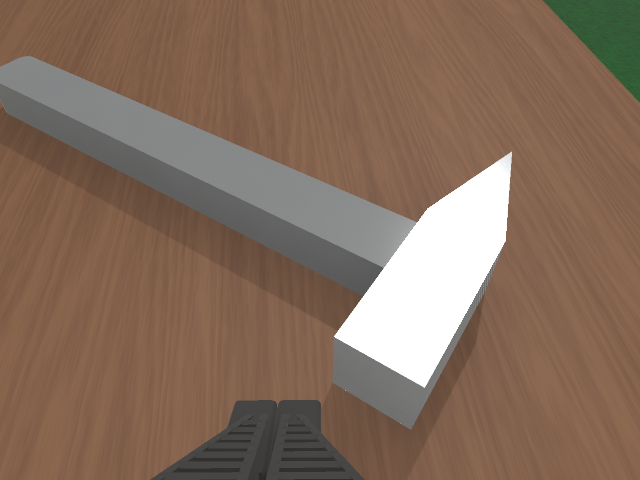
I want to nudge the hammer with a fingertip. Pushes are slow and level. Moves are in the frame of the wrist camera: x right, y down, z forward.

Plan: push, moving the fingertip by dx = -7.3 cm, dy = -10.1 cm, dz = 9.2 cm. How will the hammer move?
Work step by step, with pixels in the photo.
The push goes from [278, 415] to [119, 92].
In the photo, it goes mostly up.
The center of mass is at [395, 264].
The push's line passes left of the center of mass.
Pushing up, left of the center of mass, turns it clockwise.
Answer: It slides, and turns clockwise by about 15° (seen from above).

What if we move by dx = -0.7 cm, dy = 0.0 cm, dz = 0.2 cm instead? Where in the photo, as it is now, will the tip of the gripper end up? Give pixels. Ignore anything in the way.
[246, 412]

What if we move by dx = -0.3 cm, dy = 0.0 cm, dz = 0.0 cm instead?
[265, 415]

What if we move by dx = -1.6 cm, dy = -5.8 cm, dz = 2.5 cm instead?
[228, 174]

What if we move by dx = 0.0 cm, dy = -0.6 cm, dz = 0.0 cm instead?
[278, 387]
